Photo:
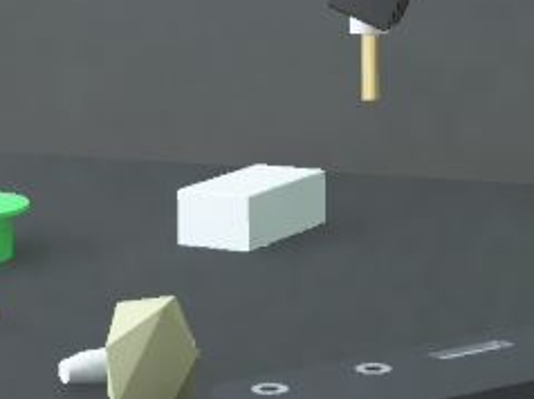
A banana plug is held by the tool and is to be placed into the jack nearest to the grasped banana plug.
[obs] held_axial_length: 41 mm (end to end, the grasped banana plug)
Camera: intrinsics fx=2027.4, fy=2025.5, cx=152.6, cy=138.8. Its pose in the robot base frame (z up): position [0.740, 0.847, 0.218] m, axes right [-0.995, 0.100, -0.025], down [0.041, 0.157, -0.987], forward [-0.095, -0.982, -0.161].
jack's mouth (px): [373, 368]
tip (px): [370, 101]
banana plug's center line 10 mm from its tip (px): [370, 62]
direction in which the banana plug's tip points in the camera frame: [0.02, 0.99, 0.16]
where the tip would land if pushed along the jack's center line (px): [372, 367]

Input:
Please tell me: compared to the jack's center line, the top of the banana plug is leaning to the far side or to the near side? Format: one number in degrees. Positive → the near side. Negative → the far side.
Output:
0

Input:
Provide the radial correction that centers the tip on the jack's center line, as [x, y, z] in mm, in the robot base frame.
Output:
[0.0, 0.8, 0.0]

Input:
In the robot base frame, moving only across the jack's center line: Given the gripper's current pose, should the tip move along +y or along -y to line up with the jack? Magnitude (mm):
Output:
1 mm +y

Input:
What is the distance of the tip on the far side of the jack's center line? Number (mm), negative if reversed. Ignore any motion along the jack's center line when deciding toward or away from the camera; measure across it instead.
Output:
+1

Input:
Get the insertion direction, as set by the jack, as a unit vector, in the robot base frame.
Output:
[0.00, 0.00, -1.00]

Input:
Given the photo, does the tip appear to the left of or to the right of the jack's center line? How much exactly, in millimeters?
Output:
0 mm
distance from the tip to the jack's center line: 1 mm
